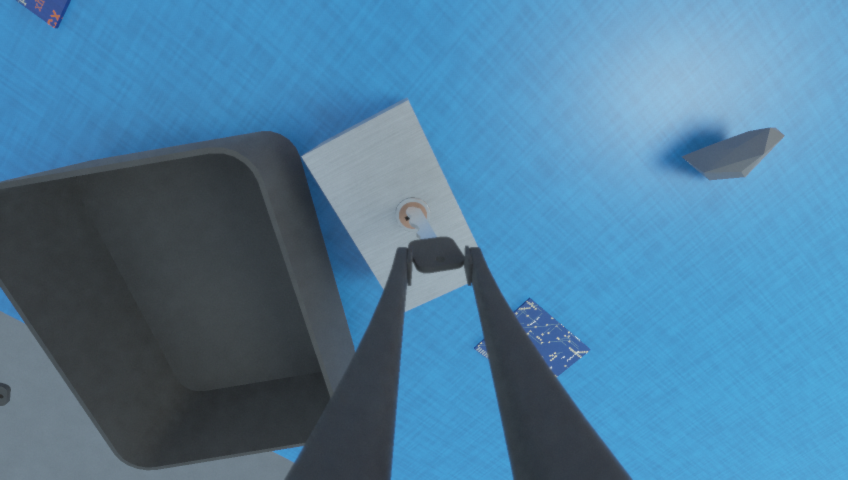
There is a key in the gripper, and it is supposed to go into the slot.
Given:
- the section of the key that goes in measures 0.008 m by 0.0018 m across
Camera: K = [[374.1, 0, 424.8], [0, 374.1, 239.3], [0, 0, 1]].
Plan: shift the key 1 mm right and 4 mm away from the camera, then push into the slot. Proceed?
Not yet. Swing the key's rear end 12.8° left and 11.5° towards the camera, pivoting on its leading end. Twist it 26.0° counterclockwise, as seen from its rear end. Then make that move, and push it straight in.
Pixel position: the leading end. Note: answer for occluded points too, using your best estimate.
(410, 208)
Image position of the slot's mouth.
(413, 215)
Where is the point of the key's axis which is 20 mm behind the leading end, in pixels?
(422, 229)
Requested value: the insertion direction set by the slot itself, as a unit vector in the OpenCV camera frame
[-0.05, -0.38, 0.92]
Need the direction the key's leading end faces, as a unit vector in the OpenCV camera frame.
[-0.28, -0.52, 0.80]
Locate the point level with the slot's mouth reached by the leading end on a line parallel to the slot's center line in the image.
(410, 208)
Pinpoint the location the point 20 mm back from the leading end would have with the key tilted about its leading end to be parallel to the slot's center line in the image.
(411, 222)
